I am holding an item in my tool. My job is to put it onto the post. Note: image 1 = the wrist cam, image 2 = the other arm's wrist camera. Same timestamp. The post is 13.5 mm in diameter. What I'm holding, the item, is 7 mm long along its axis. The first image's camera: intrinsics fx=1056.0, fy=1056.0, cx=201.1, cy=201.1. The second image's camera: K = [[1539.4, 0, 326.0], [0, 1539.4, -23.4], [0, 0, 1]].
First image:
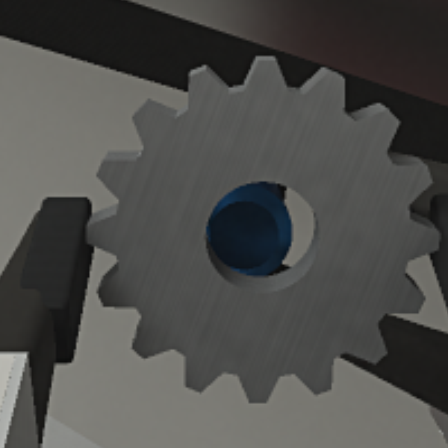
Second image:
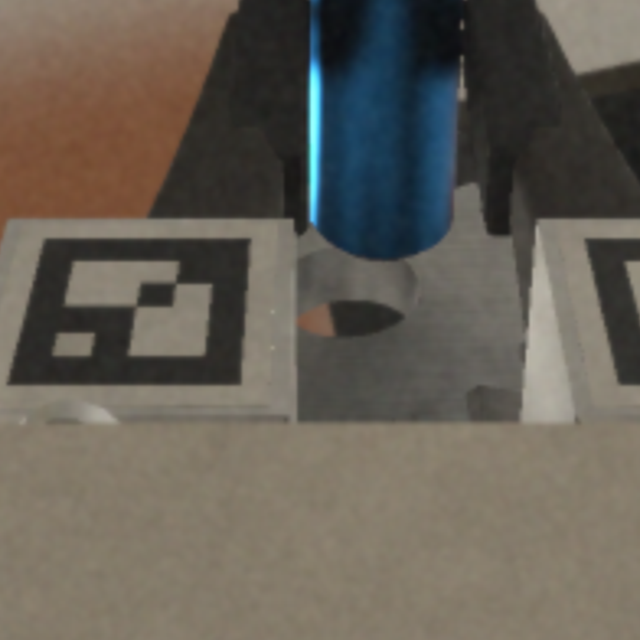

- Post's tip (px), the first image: (243, 235)
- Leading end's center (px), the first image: (260, 224)
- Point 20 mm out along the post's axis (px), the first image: (247, 268)
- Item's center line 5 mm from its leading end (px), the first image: (261, 233)
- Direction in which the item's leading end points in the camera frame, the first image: [0.02, -0.21, 0.98]
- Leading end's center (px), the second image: (347, 289)
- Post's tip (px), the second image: (381, 230)
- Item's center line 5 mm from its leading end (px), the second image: (350, 329)
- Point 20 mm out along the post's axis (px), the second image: (378, 387)
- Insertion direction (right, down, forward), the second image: [0.00, -0.88, -0.48]
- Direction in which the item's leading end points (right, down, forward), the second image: [-0.05, -0.88, -0.47]
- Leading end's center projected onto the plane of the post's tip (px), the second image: (348, 236)
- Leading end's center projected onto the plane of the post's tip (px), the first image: (258, 215)
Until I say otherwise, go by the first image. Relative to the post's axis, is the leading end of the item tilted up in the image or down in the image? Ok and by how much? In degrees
Up, 3°
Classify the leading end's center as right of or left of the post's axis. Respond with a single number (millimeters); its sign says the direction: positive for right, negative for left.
1.9
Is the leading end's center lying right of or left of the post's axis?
Right
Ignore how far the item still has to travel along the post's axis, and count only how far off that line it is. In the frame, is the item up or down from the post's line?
It's up from the line in the frame.
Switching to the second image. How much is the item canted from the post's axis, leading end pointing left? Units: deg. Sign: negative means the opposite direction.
3
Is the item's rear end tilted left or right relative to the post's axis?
Right
